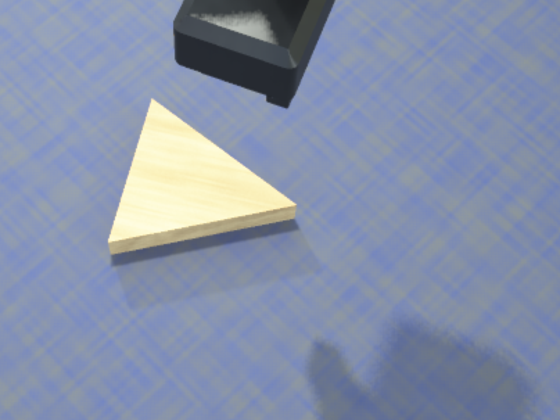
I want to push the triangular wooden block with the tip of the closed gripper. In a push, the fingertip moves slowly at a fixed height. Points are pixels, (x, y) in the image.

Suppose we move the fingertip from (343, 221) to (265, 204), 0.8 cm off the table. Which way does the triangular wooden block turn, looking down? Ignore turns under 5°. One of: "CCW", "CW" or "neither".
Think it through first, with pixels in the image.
In the image, it goes mostly left.
The center of mass is at (185, 187).
The push's line passes through the center of mass.
Pushing left, through the center of mass, slides it with almost no turn.
Answer: neither
